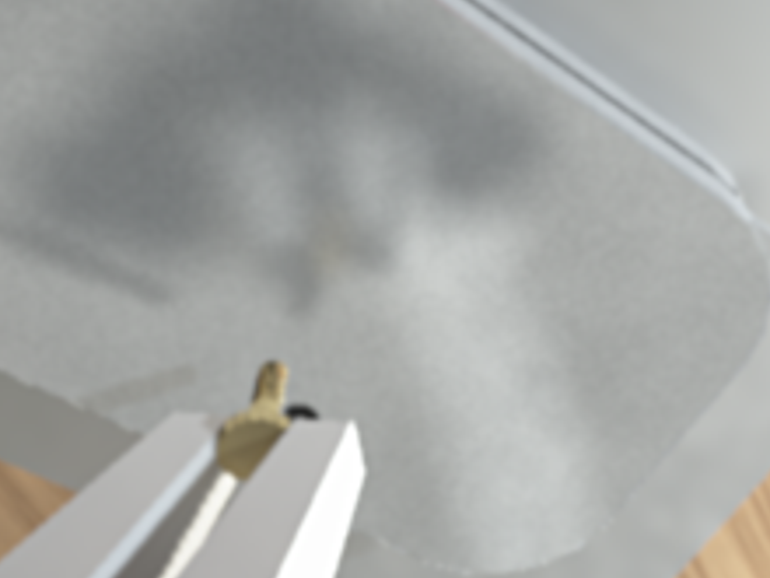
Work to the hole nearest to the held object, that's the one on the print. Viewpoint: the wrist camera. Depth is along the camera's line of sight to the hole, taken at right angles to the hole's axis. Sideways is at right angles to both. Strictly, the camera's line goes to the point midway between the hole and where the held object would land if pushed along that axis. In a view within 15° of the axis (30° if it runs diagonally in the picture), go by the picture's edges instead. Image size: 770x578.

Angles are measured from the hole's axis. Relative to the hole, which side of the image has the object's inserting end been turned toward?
Left

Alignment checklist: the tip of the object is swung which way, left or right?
left

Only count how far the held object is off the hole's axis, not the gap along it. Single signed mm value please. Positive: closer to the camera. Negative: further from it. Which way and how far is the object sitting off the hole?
10.5

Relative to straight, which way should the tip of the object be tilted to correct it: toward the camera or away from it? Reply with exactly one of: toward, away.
toward

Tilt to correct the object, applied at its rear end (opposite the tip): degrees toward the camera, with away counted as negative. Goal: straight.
-8°
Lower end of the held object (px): (273, 371)
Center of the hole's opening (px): (299, 420)
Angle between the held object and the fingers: 24°
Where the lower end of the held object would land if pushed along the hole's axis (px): (285, 339)
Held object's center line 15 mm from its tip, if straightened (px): (241, 451)
